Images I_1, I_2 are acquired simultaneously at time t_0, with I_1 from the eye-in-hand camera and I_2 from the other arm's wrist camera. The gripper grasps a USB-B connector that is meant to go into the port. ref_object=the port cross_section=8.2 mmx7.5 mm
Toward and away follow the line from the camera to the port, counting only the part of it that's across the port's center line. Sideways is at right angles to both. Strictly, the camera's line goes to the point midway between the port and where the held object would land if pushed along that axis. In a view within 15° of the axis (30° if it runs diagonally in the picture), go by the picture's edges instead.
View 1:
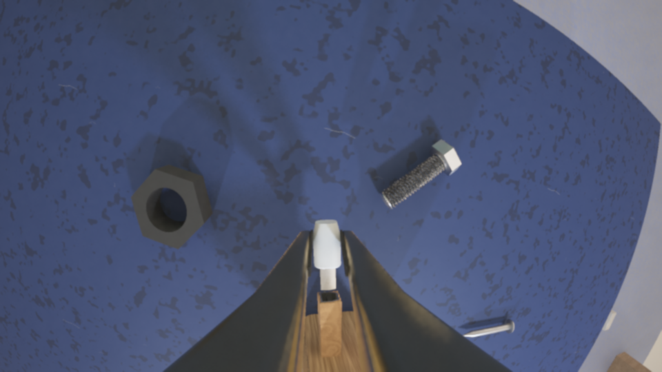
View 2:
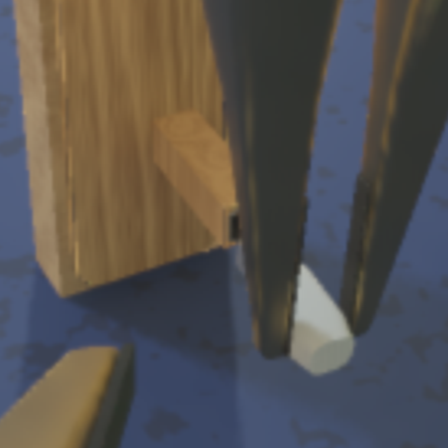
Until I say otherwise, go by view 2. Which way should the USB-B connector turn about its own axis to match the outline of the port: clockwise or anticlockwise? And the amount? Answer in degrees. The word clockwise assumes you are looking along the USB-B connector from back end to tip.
Anticlockwise, 7°
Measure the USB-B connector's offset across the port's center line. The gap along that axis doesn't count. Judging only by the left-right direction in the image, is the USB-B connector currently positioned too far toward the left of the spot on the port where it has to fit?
Yes
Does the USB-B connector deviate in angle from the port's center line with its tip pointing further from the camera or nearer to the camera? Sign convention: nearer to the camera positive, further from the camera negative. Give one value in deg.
+5
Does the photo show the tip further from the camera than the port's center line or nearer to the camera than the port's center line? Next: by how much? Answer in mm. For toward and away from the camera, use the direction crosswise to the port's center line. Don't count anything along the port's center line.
Further, 4 mm
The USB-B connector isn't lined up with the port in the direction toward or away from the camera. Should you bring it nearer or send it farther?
Nearer
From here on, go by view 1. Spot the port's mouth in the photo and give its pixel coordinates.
[329, 296]
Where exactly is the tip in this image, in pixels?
[328, 287]
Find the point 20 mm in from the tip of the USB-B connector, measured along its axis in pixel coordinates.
[327, 249]
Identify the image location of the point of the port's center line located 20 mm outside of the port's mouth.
[328, 260]
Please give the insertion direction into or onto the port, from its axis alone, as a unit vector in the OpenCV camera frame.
[0.01, 0.98, 0.18]
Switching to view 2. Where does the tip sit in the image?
[251, 248]
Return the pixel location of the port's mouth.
[246, 222]
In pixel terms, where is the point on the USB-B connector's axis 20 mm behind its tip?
[297, 310]
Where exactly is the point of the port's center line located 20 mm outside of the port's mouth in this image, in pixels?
[292, 277]
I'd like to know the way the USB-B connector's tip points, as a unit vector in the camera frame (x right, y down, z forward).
[-0.52, -0.58, 0.63]
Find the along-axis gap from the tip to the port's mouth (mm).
3 mm
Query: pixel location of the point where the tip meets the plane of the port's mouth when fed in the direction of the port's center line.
[245, 240]
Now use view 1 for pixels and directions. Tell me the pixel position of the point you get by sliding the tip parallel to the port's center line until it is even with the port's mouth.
[328, 291]
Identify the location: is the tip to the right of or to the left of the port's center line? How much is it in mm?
0 mm
